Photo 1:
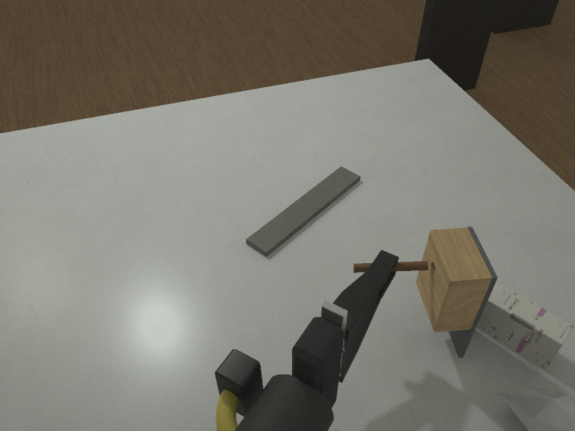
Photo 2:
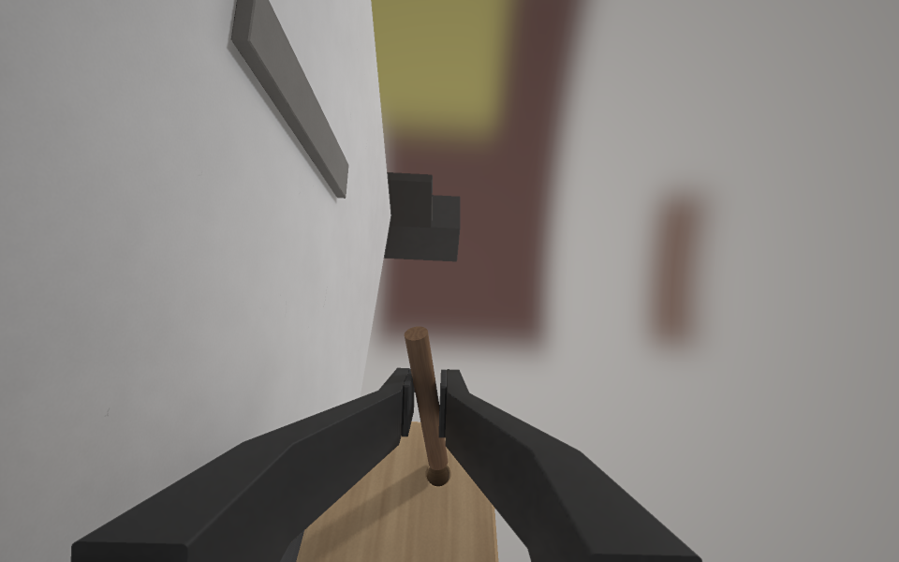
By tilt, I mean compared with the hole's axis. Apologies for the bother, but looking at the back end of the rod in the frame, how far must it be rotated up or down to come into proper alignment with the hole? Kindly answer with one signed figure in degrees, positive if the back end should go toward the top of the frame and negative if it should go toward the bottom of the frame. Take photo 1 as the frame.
-3°

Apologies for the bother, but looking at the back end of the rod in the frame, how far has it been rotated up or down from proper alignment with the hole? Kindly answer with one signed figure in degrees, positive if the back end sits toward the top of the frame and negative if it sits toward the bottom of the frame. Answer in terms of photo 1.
+3°

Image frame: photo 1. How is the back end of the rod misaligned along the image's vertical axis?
Tilted up

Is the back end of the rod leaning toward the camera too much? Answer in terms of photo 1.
No

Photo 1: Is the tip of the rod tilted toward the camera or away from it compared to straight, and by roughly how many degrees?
Toward the camera, 14°

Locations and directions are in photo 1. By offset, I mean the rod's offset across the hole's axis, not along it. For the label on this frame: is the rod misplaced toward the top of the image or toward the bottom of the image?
Top

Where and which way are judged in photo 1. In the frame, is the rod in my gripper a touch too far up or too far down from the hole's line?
up

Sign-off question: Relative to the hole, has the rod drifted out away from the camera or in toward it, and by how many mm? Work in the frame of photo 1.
Out away from the camera, 2.3 mm

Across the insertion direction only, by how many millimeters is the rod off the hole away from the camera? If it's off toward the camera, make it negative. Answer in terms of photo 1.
+2.3 mm

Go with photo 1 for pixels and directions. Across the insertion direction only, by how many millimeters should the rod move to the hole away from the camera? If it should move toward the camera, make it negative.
-2.3 mm
